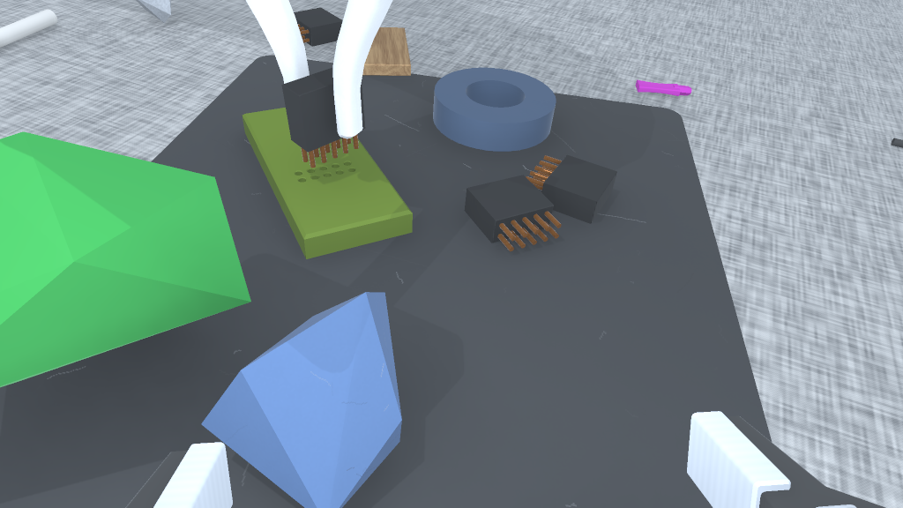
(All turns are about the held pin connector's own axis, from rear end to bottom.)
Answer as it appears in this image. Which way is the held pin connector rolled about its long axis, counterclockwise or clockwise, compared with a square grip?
clockwise
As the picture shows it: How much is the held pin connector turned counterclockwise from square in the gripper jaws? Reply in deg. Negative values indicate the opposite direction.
-20
